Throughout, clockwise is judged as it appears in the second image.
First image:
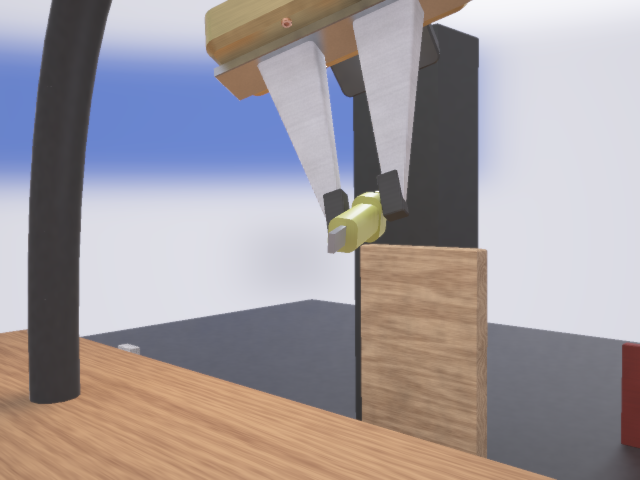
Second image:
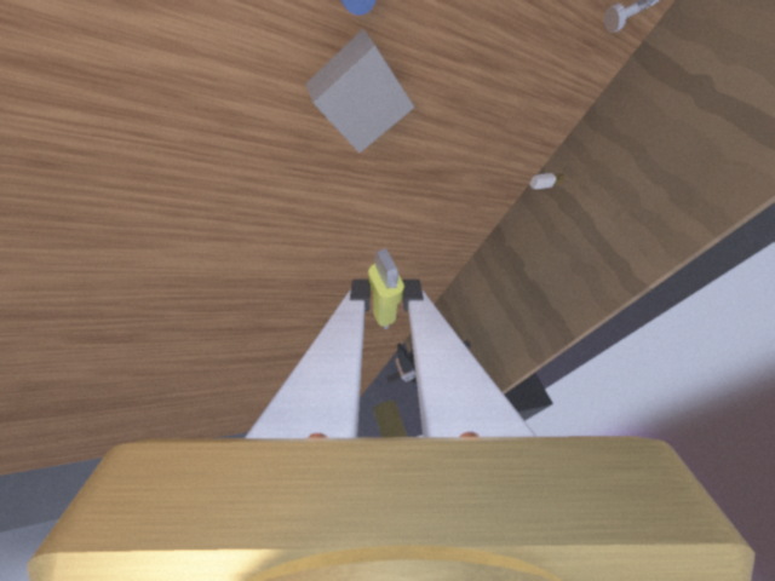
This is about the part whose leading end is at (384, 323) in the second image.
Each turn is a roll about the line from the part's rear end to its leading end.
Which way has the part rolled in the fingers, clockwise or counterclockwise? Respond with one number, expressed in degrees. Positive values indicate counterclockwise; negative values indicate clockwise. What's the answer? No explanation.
24.3
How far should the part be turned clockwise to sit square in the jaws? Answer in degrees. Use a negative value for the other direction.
24.3
